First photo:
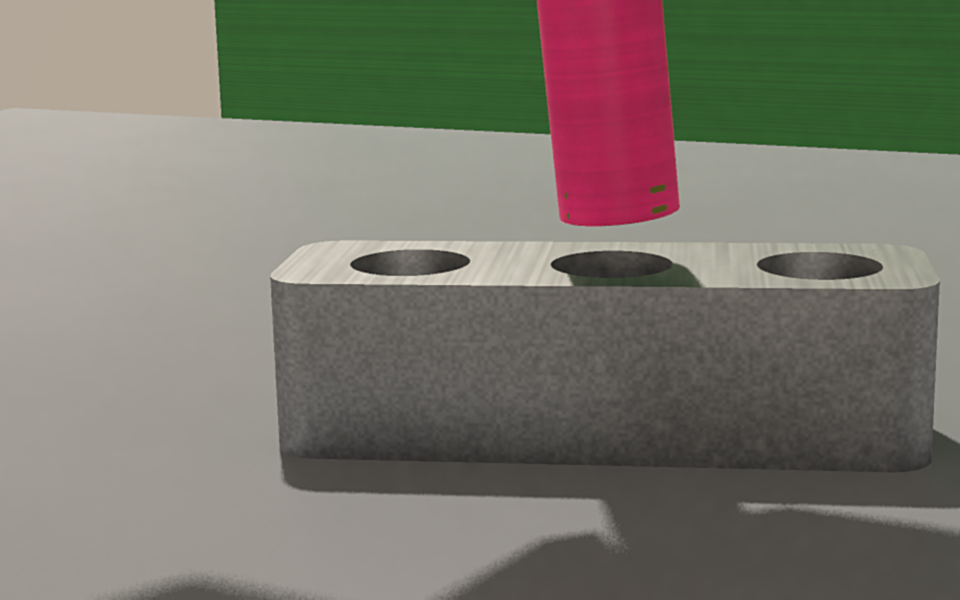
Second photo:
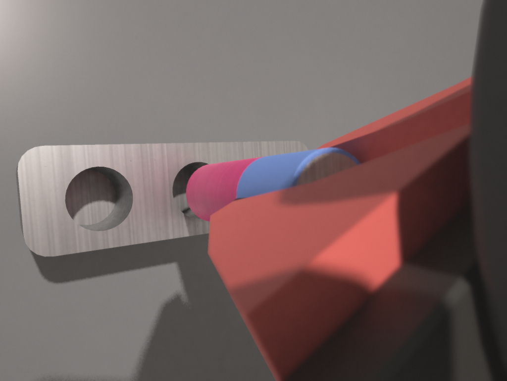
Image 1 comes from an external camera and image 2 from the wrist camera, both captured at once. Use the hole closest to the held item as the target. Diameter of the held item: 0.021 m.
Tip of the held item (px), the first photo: (619, 214)
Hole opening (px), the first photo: (611, 263)
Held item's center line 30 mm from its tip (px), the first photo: (603, 41)
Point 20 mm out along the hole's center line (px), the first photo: (611, 151)
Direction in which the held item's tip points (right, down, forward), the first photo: [0.11, 0.97, 0.23]
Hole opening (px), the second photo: (199, 190)
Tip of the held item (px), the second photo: (213, 192)
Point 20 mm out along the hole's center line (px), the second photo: (223, 190)
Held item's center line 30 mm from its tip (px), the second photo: (249, 194)
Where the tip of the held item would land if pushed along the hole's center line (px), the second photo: (203, 192)
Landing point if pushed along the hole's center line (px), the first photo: (619, 265)
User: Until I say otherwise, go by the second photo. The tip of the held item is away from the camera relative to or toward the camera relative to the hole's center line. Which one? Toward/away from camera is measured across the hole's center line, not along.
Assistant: Away
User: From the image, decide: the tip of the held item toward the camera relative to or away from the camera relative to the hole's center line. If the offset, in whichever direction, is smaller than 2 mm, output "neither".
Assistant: neither
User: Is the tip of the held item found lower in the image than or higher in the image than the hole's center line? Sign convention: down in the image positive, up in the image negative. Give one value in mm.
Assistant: 1
